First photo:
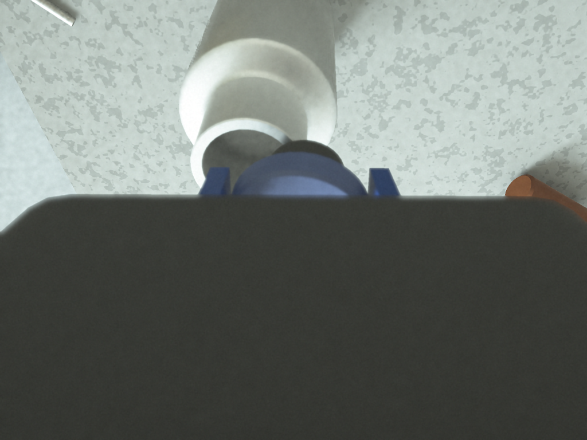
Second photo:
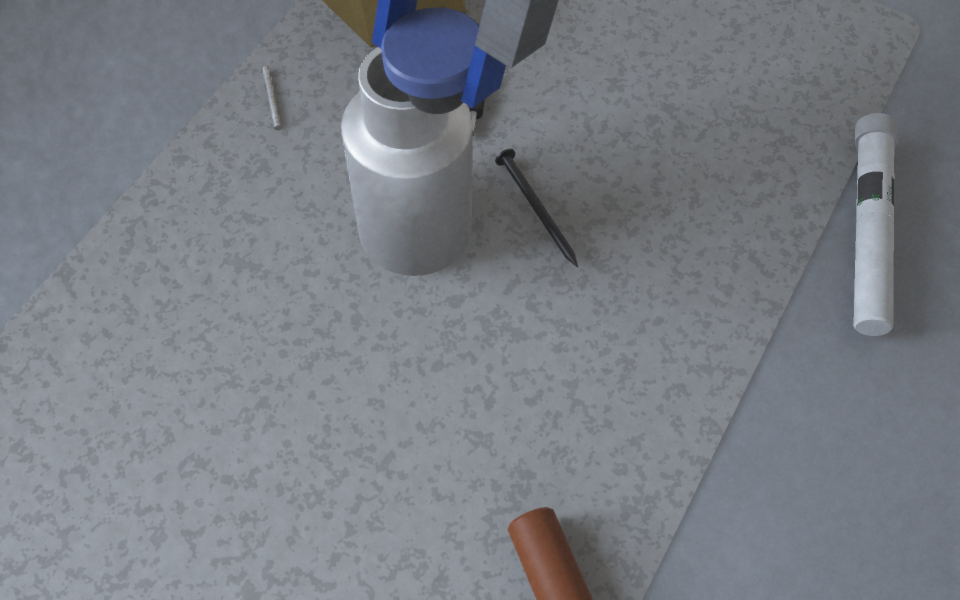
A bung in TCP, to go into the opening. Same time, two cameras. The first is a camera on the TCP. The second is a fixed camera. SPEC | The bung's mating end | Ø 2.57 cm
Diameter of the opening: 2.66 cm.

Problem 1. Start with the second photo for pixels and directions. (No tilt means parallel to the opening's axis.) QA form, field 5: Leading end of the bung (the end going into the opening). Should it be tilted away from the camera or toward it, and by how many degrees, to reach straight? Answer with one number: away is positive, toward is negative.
2°
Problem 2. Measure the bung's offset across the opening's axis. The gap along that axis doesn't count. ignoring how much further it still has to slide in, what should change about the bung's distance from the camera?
make it farther
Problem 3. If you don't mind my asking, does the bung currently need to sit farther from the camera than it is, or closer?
farther
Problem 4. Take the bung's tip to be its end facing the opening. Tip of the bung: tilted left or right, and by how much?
Right by 3°
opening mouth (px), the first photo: (248, 169)
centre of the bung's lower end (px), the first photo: (305, 173)
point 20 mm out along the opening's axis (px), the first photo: (239, 215)
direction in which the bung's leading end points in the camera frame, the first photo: [0.11, -0.66, 0.74]
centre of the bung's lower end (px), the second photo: (438, 91)
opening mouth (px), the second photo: (402, 73)
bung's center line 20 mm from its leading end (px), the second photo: (434, 51)
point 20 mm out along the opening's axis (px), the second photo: (399, 35)
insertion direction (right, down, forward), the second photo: [-0.01, 0.48, 0.88]
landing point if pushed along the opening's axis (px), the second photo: (438, 94)
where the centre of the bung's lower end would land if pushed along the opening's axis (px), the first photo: (306, 168)
